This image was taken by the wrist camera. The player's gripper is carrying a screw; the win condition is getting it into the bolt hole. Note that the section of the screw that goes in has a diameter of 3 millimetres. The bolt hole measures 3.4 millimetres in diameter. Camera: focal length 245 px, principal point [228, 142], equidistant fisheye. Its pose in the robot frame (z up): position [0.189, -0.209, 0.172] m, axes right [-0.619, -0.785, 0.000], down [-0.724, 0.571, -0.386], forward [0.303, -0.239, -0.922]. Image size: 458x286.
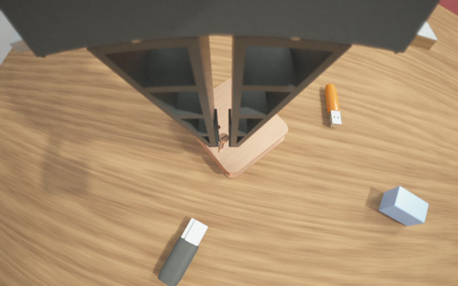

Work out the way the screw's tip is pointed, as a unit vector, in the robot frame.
[0.08, 0.11, -0.99]
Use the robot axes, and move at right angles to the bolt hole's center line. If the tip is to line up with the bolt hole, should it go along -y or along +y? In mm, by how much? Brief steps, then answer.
Move right ≈ 0.5 mm, along [-0.54, -0.84, 0.00]
Move to the far side ≈ 21.7 mm, along [0.84, -0.54, 0.00]
y: 0.5 × -0.84 + 21.7 × -0.54 = -12.1 mm
So: 12.1 mm -y
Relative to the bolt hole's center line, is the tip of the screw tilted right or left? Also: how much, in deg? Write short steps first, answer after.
Tip at [219, 150]
20 mm back along its center line: [223, 138]
If it were straight, that would be at [218, 138]
The difference has a component of 4.9 px right
At about 1.77 px/mm, that's 4.9 / 1.77 = 2.8 mm
Its top leans asin(2.8 / 20) = 8° that way, so its tip points left
So: 8° left
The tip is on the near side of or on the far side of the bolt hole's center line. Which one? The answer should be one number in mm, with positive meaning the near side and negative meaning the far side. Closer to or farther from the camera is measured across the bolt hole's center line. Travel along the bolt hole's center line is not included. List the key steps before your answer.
Tip at [219, 150], bolt hole at [218, 127]
Gap along the axis ≈ 9.4 mm
Pushed straight in, it lands at [220, 155]
Its miss has a component of 28.8 px to the near side
Scale that way ≈ 1.33 px/mm
Offset = 28.8 / 1.33 = 21.7 mm
So: 21.7
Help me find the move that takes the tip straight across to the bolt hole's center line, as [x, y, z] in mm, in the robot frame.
[18.1, -12.1, 0.0]
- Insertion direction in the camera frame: [0.00, 0.39, 0.92]
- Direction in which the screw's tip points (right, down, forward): [-0.14, 0.38, 0.91]
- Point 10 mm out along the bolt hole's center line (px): [217, 120]
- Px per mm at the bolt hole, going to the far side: 1.3
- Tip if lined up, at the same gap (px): [217, 120]
